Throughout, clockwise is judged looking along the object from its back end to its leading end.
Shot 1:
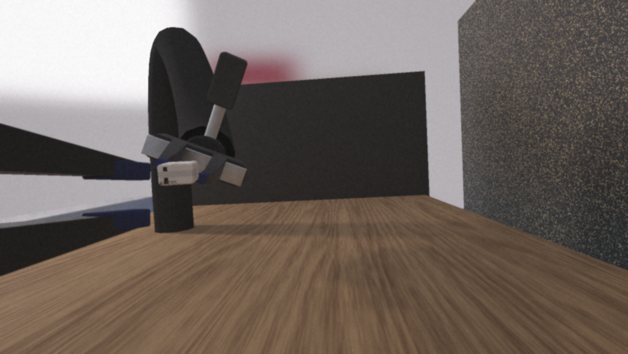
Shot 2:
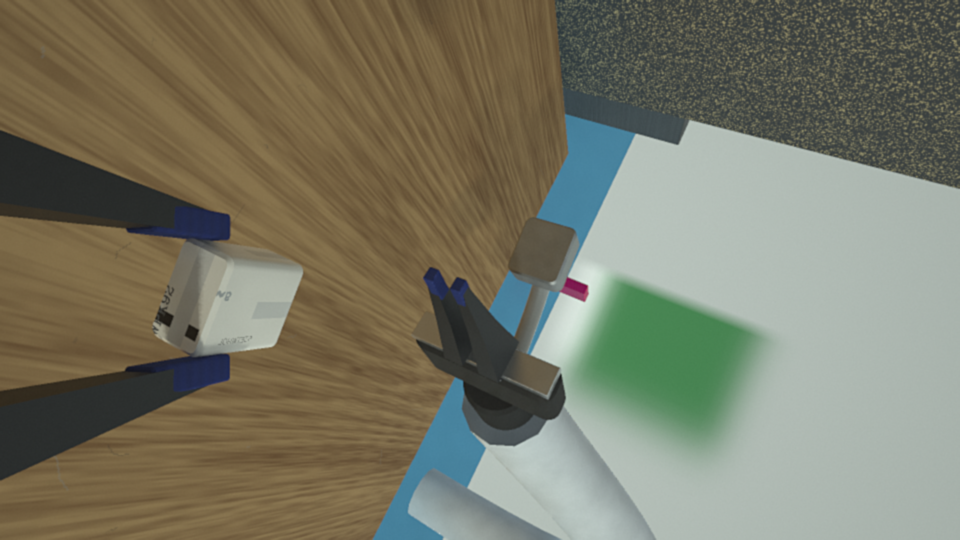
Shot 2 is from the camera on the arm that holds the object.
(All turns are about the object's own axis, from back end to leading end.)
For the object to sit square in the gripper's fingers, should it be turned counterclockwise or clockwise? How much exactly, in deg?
Counterclockwise, 23°

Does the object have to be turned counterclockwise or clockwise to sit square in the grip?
Counterclockwise
